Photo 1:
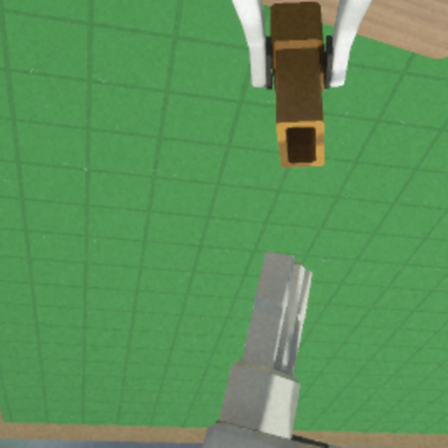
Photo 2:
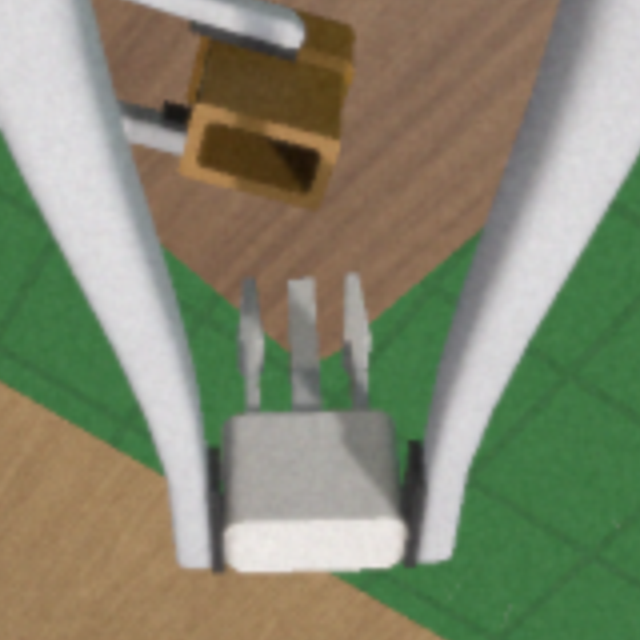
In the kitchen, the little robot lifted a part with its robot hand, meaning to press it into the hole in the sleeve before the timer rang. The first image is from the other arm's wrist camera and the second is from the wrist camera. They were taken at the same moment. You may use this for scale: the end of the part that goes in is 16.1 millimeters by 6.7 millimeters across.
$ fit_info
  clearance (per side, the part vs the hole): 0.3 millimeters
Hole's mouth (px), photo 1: [301, 145]
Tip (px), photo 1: [289, 262]
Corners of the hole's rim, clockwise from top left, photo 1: [284, 127], [315, 126], [316, 162], [288, 163]
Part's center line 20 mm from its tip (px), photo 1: [270, 359]
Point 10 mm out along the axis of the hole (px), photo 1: [302, 182]
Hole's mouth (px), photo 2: [258, 158]
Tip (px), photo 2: [300, 294]
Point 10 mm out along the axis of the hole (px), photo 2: [253, 192]
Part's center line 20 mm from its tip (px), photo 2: [307, 419]
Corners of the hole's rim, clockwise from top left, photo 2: [206, 118], [324, 150], [309, 196], [194, 165]
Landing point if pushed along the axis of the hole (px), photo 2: [308, 197]
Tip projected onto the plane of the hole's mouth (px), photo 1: [287, 163]
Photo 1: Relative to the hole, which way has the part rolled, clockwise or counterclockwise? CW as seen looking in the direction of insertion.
Counterclockwise
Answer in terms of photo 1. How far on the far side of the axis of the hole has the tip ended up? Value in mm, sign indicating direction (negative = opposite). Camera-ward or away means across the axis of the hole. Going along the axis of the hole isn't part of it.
8.3
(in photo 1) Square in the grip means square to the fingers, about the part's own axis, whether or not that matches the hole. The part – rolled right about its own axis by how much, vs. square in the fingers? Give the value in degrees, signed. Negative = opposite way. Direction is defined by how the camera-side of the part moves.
0.0
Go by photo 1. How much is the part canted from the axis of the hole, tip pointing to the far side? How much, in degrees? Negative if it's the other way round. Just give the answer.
-9.4
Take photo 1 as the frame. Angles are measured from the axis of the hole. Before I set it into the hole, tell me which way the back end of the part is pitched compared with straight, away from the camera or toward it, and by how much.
Away from the camera by 9.4°
